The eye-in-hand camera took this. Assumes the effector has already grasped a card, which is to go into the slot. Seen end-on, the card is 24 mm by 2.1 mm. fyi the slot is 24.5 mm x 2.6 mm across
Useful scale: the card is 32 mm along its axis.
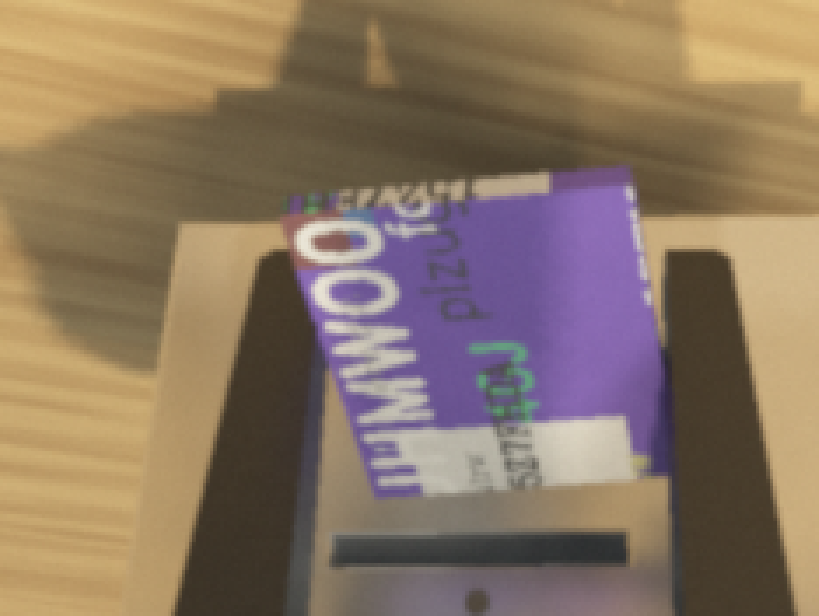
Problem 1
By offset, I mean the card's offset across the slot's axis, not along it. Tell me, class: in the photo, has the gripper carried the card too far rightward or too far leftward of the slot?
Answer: It has carried it too far rightward.

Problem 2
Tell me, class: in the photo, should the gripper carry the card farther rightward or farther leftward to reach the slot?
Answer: It should carry it farther leftward.

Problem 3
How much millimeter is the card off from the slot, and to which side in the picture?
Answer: 5 mm to the right

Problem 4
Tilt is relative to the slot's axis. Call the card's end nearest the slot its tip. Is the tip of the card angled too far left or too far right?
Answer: Too far right

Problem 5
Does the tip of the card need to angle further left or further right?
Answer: Further left

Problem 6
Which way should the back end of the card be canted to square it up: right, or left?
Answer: It should be canted right.

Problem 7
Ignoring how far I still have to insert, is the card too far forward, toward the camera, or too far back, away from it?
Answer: It's too far back.

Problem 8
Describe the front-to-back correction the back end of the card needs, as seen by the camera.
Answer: Leaning toward the camera
